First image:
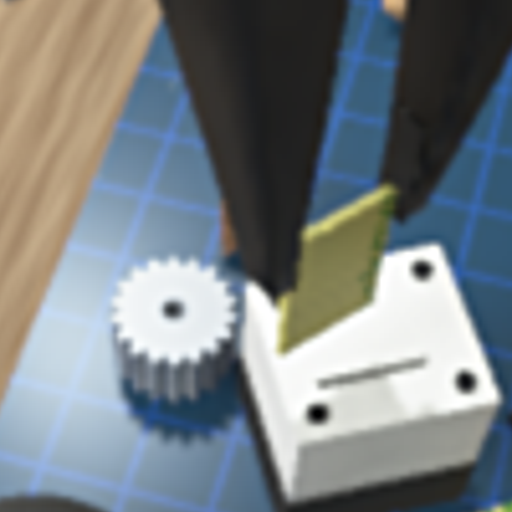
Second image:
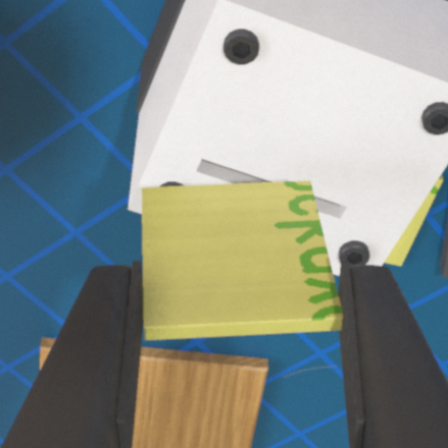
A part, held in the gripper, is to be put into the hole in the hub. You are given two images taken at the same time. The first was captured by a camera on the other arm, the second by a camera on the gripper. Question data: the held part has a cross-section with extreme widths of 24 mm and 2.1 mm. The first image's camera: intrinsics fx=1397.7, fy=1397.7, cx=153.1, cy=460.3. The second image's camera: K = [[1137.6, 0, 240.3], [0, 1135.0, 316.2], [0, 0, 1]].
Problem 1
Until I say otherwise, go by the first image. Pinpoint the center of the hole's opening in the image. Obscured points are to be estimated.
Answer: (373, 372)

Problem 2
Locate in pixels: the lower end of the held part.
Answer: (325, 328)

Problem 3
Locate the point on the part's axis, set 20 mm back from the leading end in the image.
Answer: (335, 260)

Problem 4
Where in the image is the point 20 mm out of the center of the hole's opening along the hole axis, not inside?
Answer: (386, 319)

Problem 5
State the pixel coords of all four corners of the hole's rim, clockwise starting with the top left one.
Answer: (314, 379), (429, 355), (433, 365), (318, 390)

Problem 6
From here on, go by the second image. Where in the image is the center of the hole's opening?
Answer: (272, 189)

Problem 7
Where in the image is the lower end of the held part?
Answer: (226, 189)

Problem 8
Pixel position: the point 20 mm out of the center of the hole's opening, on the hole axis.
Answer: (275, 274)

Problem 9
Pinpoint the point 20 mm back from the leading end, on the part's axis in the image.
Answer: (236, 271)

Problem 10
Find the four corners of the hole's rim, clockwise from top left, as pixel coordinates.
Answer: (201, 158), (347, 206), (340, 218), (195, 171)

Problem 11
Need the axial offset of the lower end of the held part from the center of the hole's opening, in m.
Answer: 0.012

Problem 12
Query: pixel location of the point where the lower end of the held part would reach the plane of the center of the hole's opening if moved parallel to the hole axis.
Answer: (227, 141)

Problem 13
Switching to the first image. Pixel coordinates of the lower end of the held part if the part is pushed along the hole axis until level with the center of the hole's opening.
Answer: (319, 359)

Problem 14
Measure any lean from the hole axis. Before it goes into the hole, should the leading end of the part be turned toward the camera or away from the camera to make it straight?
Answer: away

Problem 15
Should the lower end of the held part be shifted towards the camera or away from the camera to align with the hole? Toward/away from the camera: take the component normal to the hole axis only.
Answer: towards

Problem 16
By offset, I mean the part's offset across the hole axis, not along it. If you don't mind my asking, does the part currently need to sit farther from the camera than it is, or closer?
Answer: closer

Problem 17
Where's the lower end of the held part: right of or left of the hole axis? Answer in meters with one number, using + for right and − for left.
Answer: -0.011

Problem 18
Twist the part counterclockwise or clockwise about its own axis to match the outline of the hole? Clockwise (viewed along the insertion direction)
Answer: clockwise

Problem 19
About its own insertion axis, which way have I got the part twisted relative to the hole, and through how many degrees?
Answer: Counterclockwise, through 22 degrees.

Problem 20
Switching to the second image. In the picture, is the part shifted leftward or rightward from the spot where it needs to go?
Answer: It's shifted leftward.

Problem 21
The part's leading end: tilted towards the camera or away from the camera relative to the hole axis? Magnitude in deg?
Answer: 5° away

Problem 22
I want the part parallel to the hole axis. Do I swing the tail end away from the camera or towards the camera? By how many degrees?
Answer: 5° away
